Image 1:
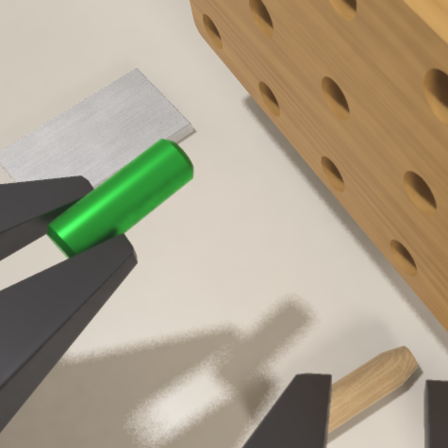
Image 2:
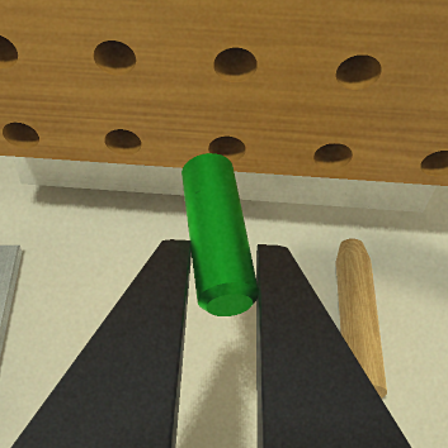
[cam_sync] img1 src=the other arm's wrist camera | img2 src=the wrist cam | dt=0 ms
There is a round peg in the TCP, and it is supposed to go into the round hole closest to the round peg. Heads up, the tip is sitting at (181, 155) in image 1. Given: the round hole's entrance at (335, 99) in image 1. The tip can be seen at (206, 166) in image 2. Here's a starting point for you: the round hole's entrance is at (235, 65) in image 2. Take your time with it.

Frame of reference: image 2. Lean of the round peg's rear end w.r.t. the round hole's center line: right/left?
right
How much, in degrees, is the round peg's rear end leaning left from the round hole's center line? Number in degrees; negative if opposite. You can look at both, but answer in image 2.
-10
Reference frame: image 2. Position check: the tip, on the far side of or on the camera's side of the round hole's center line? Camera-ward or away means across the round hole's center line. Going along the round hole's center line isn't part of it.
camera's side
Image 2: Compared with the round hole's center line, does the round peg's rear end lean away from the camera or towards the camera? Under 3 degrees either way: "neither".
neither
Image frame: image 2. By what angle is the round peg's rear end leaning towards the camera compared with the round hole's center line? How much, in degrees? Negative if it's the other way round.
-1
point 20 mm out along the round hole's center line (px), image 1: (276, 132)
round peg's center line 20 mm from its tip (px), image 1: (121, 202)
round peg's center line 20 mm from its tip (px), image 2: (217, 230)
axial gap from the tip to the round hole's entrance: 45 mm
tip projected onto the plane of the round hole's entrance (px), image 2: (214, 57)
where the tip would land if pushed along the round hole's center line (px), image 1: (321, 78)
